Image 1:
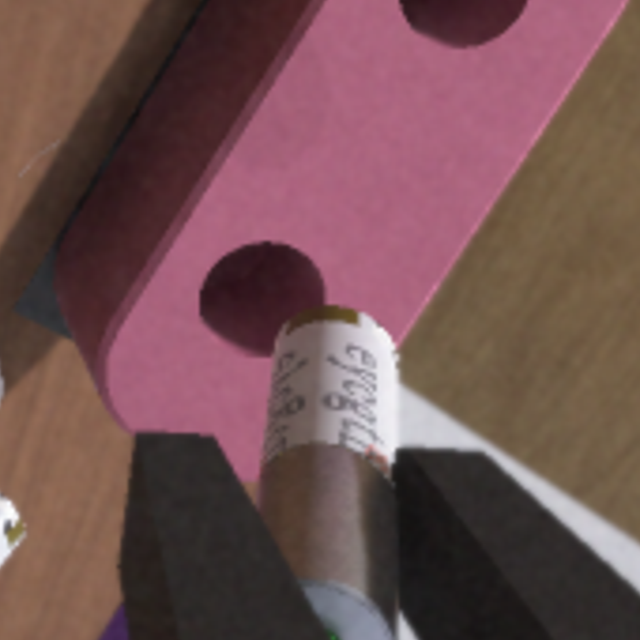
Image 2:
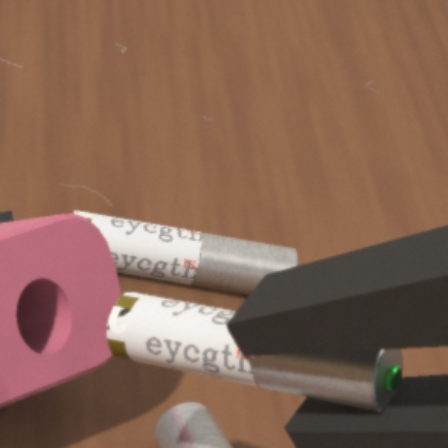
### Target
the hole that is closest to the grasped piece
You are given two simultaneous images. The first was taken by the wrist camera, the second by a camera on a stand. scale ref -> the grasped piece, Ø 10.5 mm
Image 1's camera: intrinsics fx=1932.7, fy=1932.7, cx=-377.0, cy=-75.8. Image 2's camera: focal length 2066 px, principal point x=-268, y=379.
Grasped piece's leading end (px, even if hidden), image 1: x=335, y=356
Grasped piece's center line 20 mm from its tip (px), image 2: x=237, y=347
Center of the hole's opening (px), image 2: x=44, y=316
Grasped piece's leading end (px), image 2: x=122, y=324
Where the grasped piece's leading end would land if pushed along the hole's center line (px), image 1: x=266, y=263
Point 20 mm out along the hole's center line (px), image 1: x=327, y=394
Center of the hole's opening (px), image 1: x=262, y=300

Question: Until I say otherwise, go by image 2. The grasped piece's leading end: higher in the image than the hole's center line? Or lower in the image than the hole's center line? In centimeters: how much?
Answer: 0.2 cm lower

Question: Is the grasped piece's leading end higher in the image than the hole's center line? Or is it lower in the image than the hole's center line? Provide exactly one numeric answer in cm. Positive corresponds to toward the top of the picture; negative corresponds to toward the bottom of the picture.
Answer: -0.2
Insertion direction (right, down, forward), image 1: [0.02, -0.24, 0.97]

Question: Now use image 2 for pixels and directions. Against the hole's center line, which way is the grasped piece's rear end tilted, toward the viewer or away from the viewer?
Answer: Away

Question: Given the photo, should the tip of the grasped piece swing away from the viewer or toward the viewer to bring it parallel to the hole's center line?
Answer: Away
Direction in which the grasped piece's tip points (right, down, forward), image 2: [-0.76, -0.19, 0.62]
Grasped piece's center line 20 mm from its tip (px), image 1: x=328, y=470
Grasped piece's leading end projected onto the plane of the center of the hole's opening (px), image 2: x=31, y=332
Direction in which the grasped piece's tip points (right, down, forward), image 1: [0.36, -0.26, 0.90]

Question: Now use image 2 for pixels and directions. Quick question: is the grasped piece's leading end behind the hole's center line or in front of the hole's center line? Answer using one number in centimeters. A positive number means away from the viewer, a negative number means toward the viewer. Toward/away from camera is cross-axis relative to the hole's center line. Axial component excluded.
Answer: -0.3

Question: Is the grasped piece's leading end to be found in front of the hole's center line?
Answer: Yes
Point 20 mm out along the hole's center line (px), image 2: x=132, y=308

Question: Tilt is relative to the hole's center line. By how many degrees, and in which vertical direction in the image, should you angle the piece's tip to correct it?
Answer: 14° down
